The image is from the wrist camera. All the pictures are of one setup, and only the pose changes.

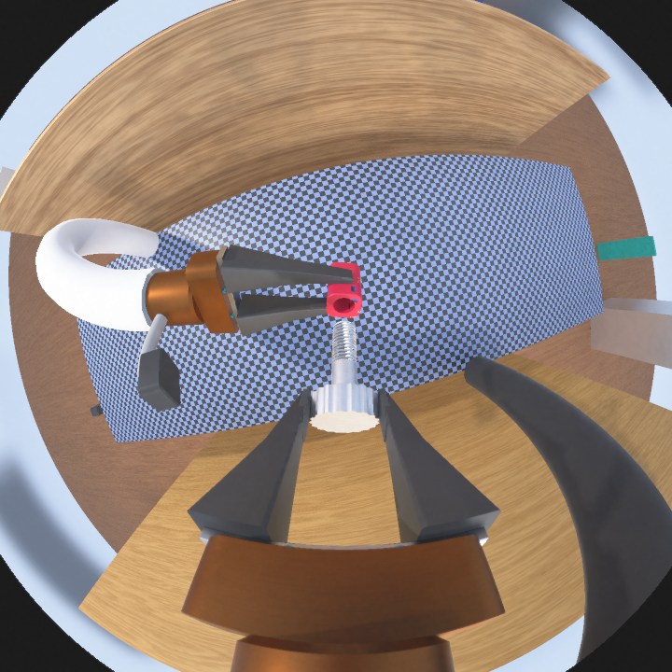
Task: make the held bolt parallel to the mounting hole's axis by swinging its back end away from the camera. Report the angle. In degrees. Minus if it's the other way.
0

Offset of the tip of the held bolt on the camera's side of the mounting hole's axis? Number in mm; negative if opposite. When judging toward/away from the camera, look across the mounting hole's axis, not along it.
0.0
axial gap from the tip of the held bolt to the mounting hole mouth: 26.6 mm

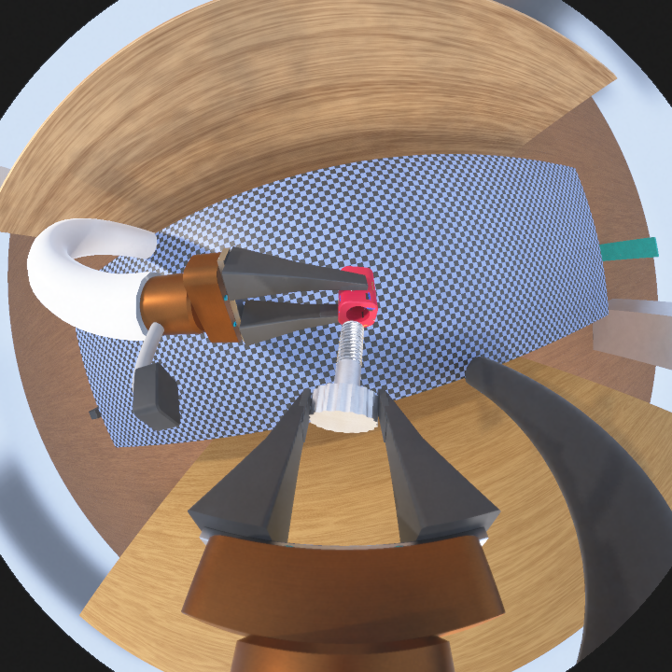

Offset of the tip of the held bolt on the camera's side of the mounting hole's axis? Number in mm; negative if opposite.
-8.0
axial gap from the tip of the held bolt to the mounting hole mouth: 7.8 mm

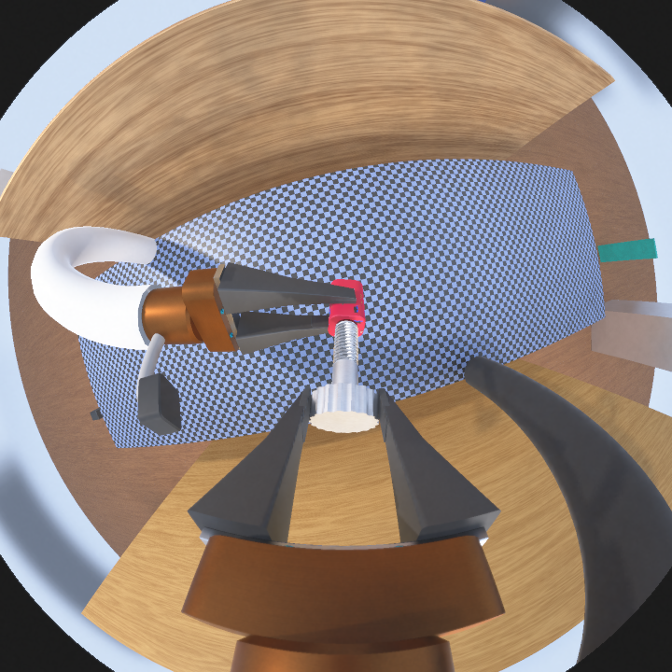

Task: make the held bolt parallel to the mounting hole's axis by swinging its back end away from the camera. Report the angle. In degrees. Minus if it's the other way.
0

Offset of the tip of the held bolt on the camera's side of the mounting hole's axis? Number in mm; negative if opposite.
7.4
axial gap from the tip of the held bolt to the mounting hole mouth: 7.5 mm

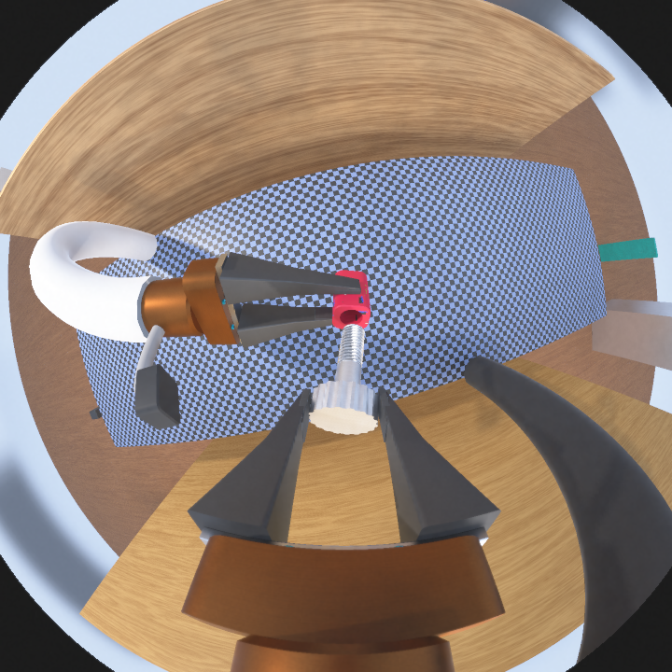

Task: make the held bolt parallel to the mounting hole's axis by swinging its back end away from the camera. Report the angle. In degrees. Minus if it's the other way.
4

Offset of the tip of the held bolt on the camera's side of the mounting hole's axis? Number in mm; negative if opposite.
-6.2
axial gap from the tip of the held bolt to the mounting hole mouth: 10.6 mm

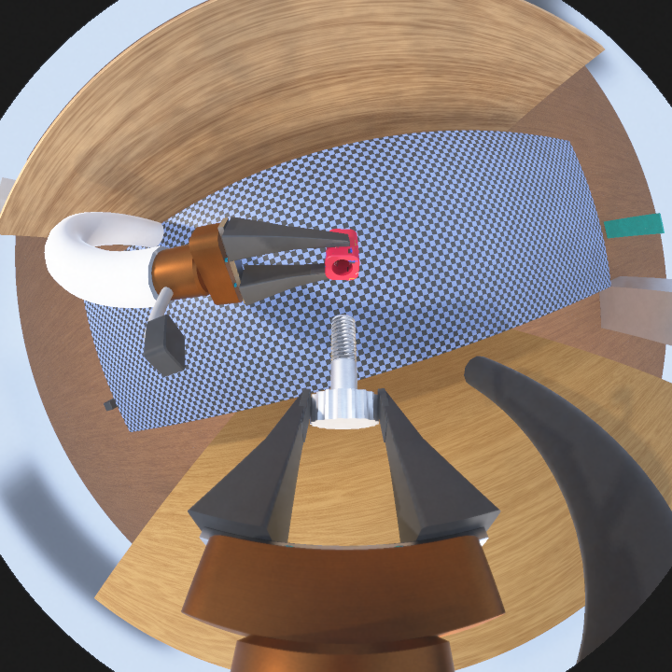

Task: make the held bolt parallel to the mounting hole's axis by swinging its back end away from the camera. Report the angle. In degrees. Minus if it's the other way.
-6

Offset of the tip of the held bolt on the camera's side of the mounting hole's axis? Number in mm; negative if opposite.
-9.0
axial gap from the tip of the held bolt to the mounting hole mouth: 58.3 mm

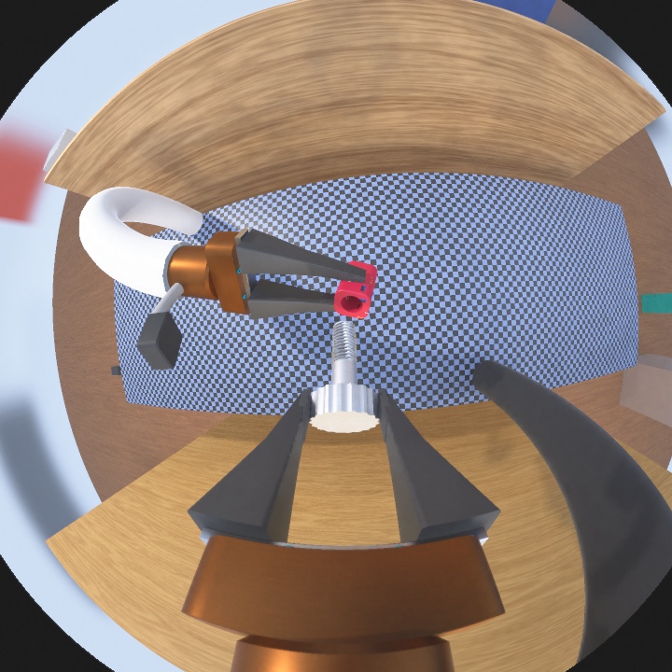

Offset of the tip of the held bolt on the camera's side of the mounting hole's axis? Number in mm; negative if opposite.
-6.3
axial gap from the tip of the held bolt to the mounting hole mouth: 24.2 mm

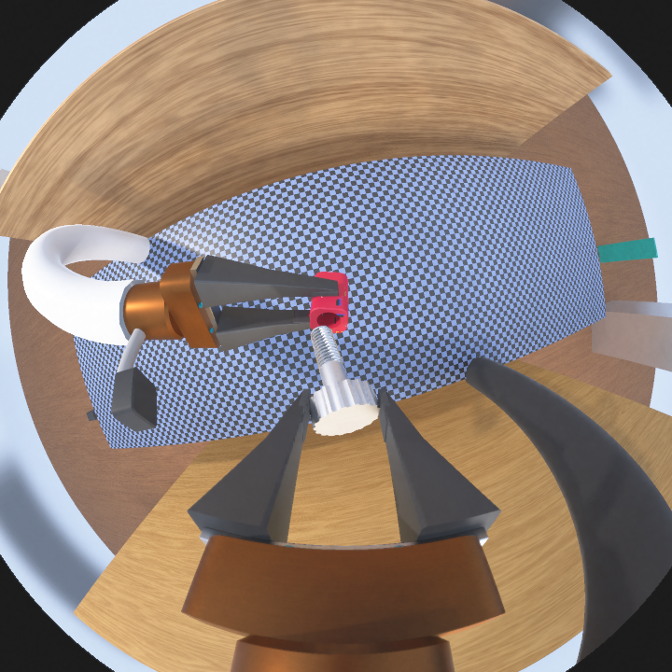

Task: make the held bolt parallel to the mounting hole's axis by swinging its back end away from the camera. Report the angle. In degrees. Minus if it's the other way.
5

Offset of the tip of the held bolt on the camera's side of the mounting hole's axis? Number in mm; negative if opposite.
-11.7
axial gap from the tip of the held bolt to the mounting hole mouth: 4.8 mm
